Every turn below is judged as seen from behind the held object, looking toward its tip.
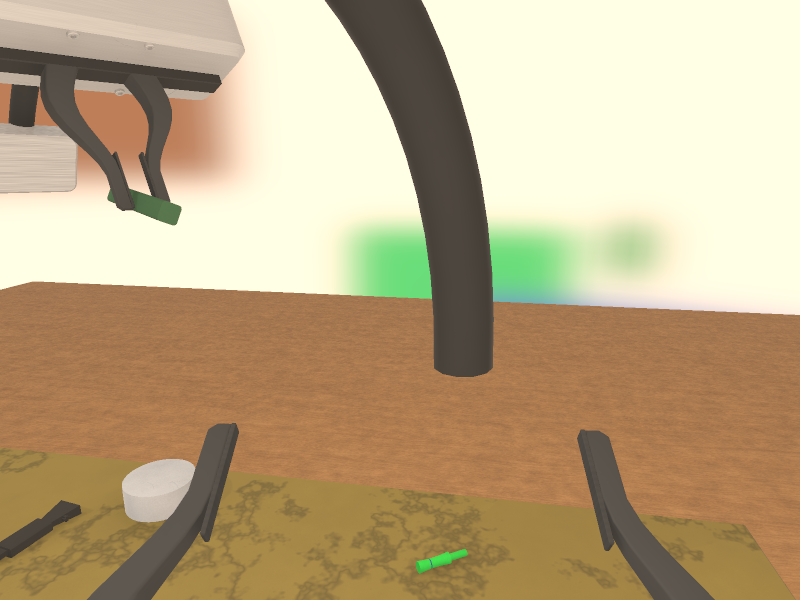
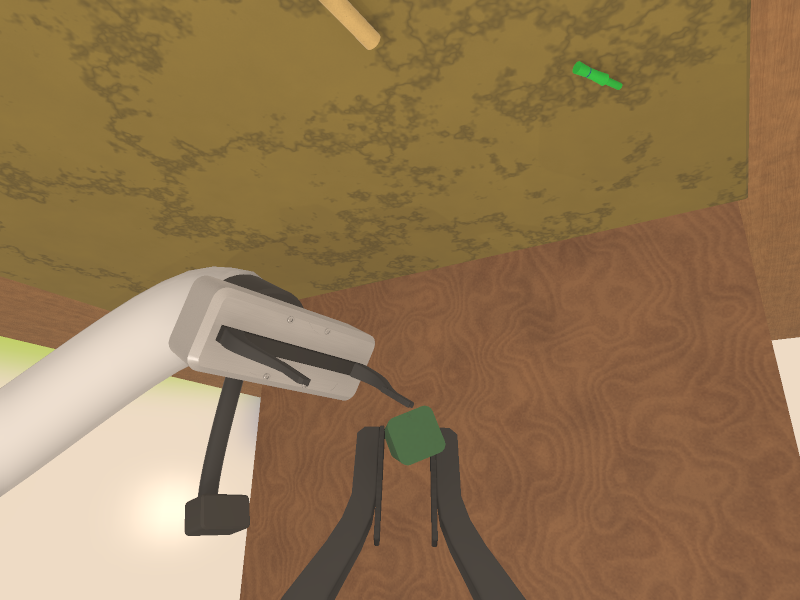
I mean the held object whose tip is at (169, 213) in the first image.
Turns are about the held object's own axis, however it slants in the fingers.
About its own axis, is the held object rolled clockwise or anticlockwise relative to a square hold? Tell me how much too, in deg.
Anticlockwise, 23°
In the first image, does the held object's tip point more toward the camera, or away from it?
Toward
